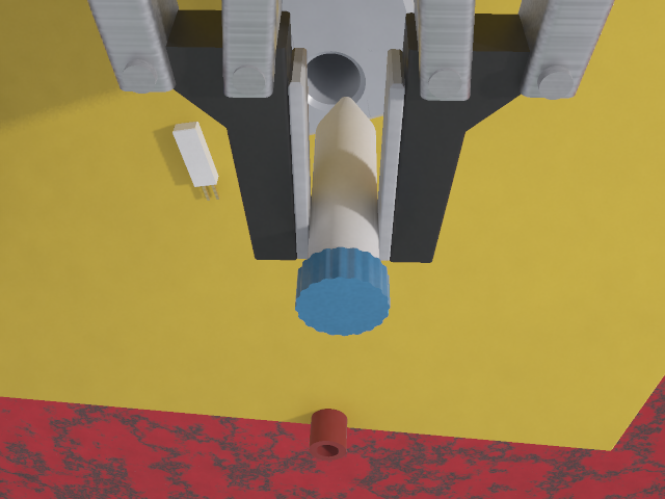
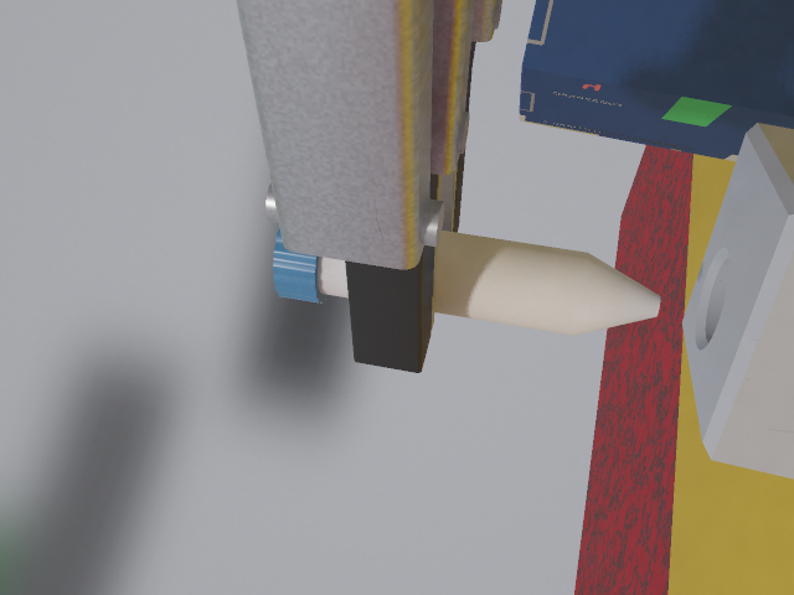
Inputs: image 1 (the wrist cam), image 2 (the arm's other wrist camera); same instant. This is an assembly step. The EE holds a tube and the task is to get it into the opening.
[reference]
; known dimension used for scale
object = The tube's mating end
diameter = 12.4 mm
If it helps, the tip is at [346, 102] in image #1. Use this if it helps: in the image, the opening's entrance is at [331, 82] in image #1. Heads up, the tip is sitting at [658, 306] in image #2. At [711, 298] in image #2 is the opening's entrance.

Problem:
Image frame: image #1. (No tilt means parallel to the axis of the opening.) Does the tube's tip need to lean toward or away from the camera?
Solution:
It needs to lean away from the camera.

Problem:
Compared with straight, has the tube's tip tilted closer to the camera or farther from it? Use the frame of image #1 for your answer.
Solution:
Closer to the camera.

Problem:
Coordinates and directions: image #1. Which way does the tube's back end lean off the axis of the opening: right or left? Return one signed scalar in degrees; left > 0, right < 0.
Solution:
-1.5

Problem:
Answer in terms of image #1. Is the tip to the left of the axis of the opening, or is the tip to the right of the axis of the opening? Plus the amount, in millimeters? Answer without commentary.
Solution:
Right, 3.6 mm
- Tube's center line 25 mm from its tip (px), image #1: [344, 180]
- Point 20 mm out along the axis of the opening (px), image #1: [326, 135]
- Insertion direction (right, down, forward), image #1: [0.05, -0.70, 0.71]
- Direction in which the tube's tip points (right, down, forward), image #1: [0.02, -0.74, 0.68]
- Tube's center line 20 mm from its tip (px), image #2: [520, 284]
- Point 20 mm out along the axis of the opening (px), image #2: [575, 270]
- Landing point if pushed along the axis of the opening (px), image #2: [711, 317]
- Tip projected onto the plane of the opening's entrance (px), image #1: [347, 83]
